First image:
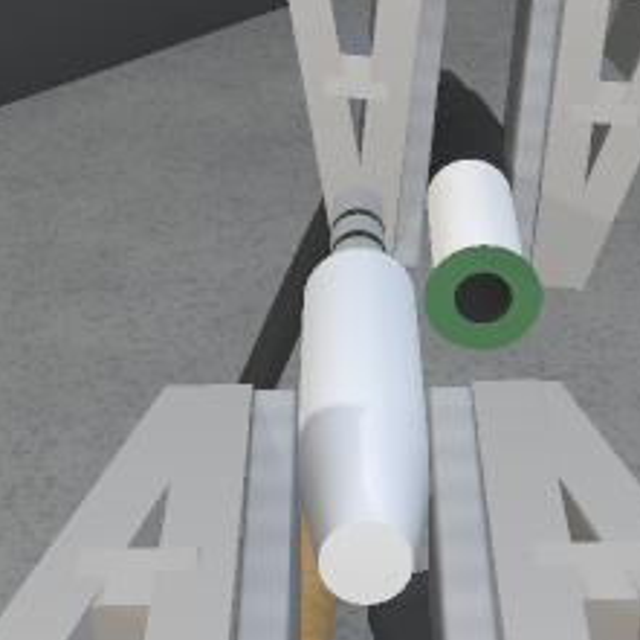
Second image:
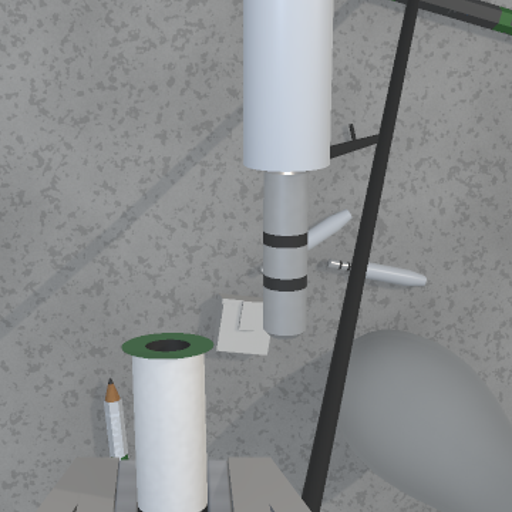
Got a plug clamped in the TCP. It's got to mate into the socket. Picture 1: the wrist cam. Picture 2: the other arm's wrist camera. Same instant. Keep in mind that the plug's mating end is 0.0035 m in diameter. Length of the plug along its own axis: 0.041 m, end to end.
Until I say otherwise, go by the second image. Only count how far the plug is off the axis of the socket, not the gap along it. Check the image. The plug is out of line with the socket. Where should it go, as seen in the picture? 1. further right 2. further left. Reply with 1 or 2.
2
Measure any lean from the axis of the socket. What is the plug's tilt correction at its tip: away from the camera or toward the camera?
The tip needs 5° toward the camera.
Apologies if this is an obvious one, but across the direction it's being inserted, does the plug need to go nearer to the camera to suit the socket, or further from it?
further
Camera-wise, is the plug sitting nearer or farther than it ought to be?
nearer
